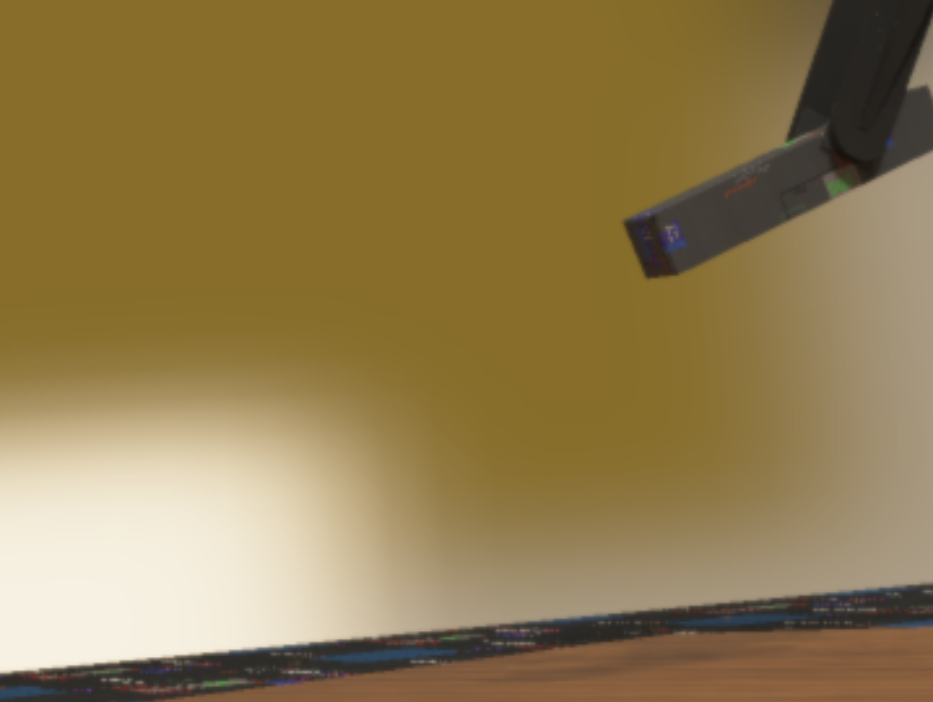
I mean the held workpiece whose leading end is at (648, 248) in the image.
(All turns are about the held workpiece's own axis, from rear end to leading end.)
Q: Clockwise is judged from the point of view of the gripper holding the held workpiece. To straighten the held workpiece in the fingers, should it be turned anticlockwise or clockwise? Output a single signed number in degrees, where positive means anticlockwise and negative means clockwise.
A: -5
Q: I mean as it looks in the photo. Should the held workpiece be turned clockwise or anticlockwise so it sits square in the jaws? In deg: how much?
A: 5 degrees anticlockwise
